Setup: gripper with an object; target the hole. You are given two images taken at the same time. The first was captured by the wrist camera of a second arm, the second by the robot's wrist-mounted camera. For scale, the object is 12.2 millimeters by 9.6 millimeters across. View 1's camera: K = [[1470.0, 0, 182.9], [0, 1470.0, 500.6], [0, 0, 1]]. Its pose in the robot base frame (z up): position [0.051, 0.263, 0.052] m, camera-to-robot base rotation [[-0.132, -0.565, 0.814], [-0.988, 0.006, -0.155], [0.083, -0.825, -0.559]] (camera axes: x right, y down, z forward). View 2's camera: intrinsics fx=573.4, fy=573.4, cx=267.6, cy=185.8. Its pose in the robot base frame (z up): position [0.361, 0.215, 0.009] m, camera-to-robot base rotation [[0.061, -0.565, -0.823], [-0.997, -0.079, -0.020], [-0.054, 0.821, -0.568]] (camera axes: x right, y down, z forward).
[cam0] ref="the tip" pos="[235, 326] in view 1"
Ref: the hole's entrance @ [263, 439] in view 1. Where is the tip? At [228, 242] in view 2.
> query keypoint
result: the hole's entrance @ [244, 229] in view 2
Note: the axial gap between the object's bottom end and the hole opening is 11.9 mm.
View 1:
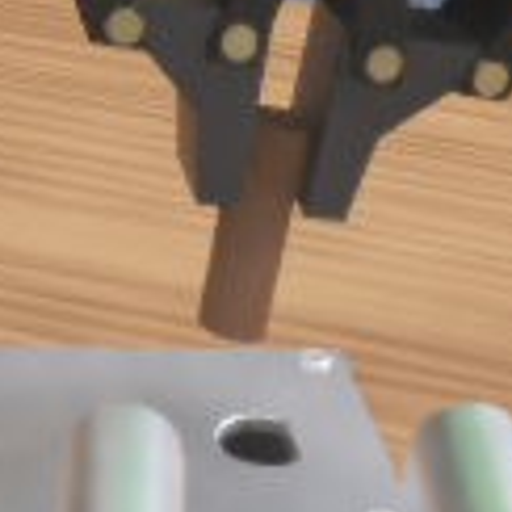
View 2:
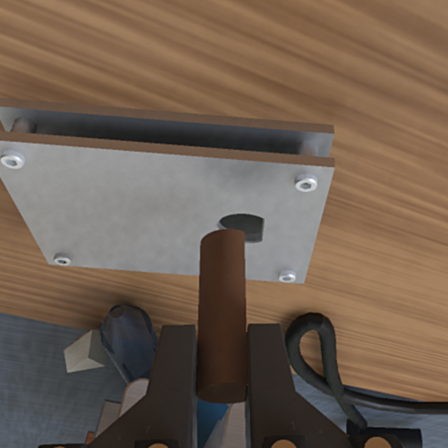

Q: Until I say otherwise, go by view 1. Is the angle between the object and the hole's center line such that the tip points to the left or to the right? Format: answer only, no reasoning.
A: Left
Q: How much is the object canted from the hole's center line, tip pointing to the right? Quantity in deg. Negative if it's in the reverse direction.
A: -5
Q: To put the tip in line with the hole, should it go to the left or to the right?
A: Right
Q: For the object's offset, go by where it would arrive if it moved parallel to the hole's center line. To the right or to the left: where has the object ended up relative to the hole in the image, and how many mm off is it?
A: To the left, 6 mm
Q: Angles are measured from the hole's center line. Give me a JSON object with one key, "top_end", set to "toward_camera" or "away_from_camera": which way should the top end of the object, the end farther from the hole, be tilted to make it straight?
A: {"top_end": "toward_camera"}
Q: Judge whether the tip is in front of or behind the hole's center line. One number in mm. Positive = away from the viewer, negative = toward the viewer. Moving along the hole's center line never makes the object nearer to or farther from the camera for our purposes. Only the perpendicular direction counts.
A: 13
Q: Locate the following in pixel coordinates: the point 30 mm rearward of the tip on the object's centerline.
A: [275, 138]
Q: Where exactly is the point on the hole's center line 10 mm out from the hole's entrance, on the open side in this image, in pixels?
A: [270, 382]
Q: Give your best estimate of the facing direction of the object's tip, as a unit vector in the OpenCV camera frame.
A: [-0.17, 0.84, 0.51]
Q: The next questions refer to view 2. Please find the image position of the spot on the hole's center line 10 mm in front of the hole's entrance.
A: [241, 264]
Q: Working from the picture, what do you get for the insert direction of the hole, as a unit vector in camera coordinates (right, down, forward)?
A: [0.05, -0.82, 0.57]
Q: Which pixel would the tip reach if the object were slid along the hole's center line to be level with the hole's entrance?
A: [232, 197]
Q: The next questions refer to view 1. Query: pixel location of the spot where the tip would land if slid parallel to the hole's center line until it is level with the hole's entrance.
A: [228, 393]
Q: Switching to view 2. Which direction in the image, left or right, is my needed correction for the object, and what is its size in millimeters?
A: Right, 4 mm
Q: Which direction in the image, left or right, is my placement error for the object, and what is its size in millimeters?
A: Left, 4 mm
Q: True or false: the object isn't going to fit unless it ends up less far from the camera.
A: False
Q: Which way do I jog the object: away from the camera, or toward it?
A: away
